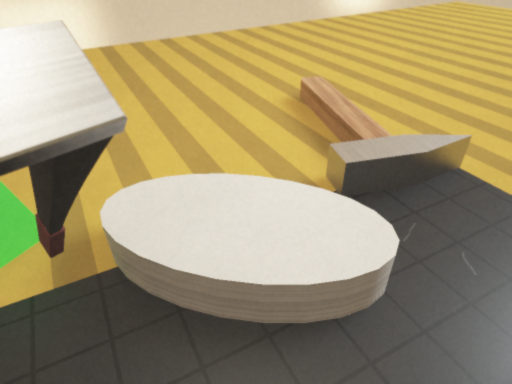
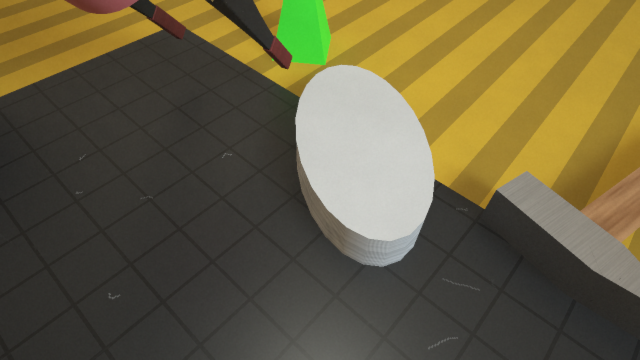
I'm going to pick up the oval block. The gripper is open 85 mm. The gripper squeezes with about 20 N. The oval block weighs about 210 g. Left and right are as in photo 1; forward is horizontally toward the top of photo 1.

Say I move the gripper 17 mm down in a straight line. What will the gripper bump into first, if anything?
Nothing
